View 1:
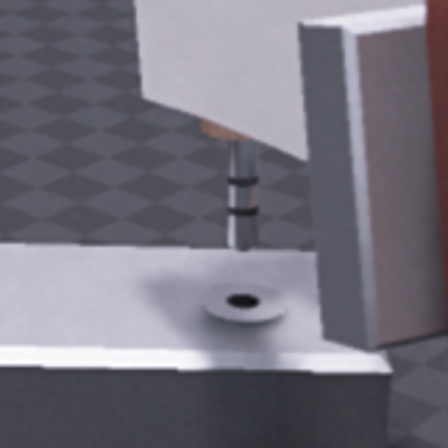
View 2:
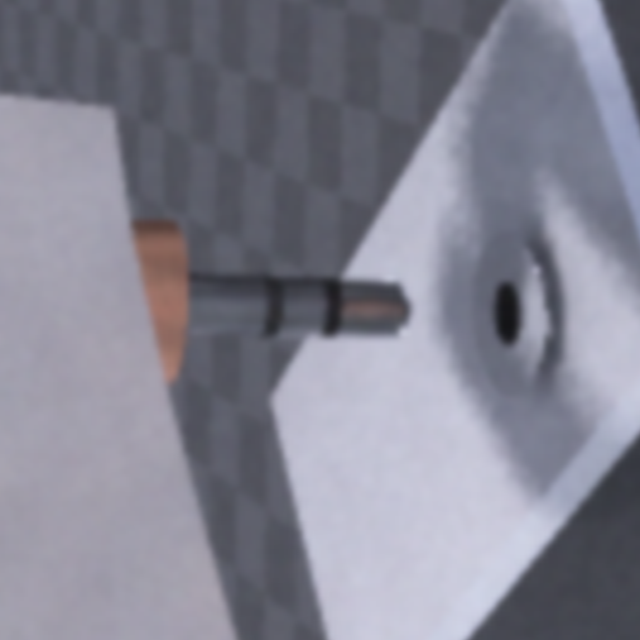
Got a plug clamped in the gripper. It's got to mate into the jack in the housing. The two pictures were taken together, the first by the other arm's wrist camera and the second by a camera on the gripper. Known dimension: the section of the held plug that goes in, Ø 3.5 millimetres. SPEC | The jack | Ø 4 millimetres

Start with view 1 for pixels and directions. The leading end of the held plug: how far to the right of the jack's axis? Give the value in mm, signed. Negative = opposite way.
-0.4
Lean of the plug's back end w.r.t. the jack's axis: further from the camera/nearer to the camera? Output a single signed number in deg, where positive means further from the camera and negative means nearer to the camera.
6
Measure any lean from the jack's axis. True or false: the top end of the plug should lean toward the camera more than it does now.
True
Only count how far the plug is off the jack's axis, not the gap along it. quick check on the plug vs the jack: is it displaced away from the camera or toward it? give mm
away from the camera, 0.7 mm
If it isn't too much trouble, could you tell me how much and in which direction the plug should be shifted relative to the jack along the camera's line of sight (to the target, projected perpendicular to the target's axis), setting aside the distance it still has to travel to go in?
0.7 mm toward the camera
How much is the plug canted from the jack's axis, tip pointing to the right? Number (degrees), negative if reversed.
4
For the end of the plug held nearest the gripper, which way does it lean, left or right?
left
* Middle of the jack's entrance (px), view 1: (243, 301)
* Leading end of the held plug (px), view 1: (243, 248)
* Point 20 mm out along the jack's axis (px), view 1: (254, 137)
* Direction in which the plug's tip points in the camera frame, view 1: [0.00, 0.99, 0.17]
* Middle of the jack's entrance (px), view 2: (508, 313)
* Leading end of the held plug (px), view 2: (404, 310)
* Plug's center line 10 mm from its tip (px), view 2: (237, 304)
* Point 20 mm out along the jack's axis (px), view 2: (185, 327)
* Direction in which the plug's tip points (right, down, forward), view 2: [0.99, 0.04, 0.15]
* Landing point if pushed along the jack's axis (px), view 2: (503, 306)
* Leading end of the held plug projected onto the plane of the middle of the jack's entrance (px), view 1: (239, 299)
